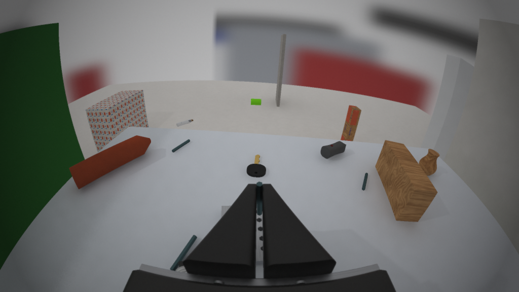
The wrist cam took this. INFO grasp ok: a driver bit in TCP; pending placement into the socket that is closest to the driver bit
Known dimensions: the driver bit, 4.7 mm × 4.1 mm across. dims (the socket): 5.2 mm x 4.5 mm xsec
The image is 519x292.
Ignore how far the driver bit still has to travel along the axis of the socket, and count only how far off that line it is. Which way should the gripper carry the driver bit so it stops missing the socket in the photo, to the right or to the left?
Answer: It should carry it to the right.
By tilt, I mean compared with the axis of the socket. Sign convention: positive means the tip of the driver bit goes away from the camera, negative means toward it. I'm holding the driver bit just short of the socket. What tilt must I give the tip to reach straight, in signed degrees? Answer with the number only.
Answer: -9.9
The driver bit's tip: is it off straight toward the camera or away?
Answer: Away, by 9.9°.
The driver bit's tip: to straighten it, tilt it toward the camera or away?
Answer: Toward, by 9.9°.
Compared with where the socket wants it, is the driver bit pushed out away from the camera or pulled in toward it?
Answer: Pushed out
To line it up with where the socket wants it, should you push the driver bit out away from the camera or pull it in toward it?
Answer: Pull in
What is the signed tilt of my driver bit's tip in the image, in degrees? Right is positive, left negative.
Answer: 2.7°
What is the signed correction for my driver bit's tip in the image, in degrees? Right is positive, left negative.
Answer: -2.7°
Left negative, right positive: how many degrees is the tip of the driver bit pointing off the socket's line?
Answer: 2.7°
